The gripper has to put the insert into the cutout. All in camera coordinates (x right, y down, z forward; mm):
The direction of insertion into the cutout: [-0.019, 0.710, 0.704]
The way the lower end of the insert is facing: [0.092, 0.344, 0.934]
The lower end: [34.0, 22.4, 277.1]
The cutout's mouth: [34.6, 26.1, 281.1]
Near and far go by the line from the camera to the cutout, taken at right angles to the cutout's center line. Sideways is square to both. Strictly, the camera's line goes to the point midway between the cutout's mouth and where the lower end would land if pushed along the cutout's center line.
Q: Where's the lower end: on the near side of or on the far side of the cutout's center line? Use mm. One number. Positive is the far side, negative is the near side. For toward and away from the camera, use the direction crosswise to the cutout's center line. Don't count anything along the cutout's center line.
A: 0
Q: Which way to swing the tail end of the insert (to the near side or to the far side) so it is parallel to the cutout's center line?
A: far side
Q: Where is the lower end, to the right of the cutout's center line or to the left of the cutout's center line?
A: left
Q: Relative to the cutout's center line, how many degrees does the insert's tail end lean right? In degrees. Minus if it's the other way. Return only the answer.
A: -1
